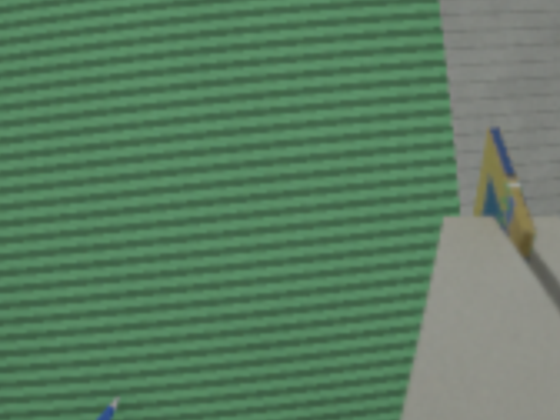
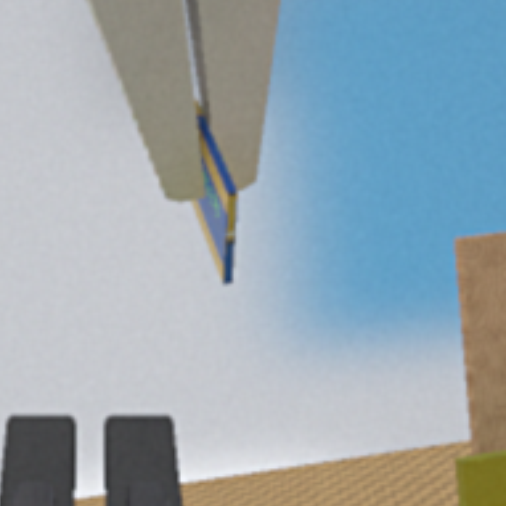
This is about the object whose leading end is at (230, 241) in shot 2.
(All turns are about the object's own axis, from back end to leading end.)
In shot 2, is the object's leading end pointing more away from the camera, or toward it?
Toward

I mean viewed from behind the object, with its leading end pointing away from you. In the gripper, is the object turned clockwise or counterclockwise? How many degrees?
3.6° counterclockwise

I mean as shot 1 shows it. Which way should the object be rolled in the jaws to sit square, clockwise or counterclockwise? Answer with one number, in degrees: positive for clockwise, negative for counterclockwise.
3.6
